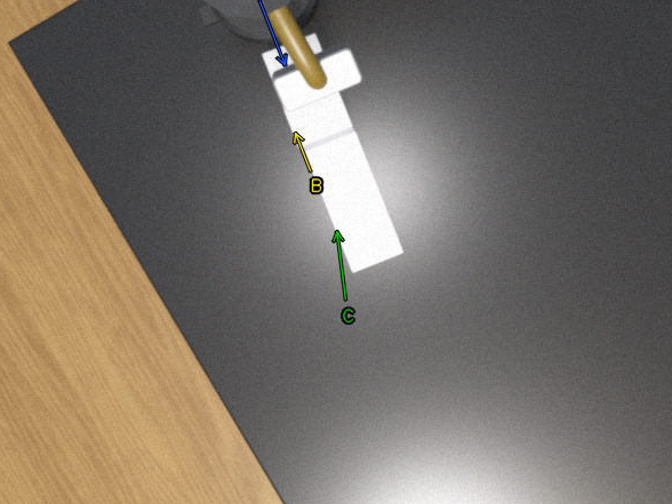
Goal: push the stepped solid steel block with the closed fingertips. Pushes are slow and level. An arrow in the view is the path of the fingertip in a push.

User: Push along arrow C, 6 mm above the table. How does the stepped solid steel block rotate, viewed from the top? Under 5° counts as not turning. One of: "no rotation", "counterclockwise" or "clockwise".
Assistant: no rotation
